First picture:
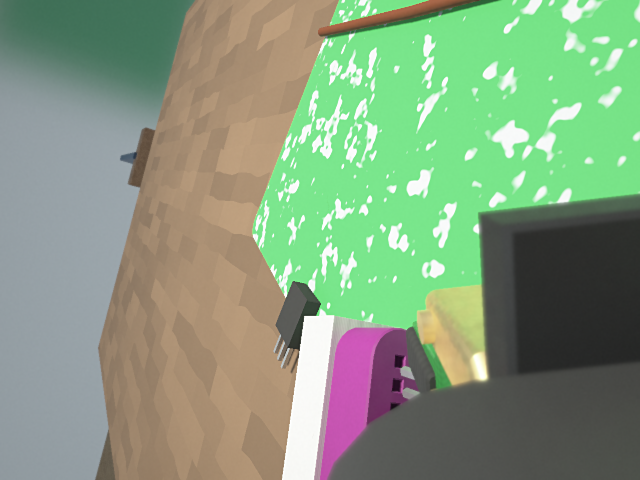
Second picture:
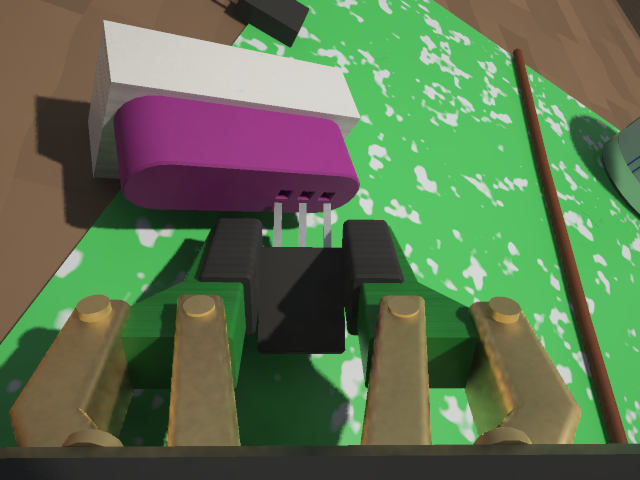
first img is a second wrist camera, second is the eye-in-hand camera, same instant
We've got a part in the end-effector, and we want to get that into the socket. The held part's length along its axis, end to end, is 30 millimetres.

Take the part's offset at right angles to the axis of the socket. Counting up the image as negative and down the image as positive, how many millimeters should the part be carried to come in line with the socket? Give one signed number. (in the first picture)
-1.0 mm
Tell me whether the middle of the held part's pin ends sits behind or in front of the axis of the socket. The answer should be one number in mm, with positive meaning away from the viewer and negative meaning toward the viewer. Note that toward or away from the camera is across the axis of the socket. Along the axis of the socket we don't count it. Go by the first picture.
0.7
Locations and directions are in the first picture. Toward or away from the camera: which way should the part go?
Toward the camera
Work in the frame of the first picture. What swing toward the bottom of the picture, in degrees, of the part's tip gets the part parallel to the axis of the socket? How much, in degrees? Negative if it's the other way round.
8
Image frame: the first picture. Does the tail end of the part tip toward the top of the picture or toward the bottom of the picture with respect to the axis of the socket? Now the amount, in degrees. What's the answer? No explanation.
8° down
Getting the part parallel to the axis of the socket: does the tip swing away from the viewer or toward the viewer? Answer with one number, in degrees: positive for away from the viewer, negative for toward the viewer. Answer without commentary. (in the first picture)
16
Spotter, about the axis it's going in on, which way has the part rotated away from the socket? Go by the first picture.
Counterclockwise
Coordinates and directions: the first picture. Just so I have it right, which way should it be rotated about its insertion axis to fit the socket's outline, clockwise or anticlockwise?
Clockwise
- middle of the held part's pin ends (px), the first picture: (404, 392)
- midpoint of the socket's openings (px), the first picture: (397, 385)
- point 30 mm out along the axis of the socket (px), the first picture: (509, 405)
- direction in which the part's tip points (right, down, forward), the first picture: [-0.68, -0.08, 0.73]
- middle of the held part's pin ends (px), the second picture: (302, 204)
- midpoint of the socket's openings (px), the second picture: (306, 195)
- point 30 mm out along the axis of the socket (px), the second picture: (348, 330)
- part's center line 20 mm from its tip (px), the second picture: (301, 299)
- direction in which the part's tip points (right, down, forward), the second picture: [0.00, -0.96, 0.29]
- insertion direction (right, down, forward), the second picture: [-0.27, -0.86, 0.43]
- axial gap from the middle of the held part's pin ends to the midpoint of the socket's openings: 1.8 mm
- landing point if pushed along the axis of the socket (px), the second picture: (300, 197)
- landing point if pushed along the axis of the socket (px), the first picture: (399, 391)
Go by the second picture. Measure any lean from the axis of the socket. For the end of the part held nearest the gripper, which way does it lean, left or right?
left
